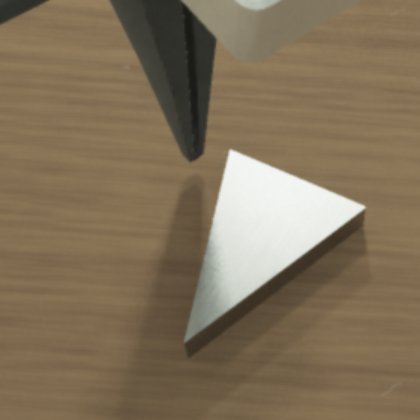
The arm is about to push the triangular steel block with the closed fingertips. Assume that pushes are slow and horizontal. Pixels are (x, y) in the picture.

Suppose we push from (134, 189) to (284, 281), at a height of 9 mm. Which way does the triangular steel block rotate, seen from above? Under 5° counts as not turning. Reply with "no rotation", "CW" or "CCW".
CCW
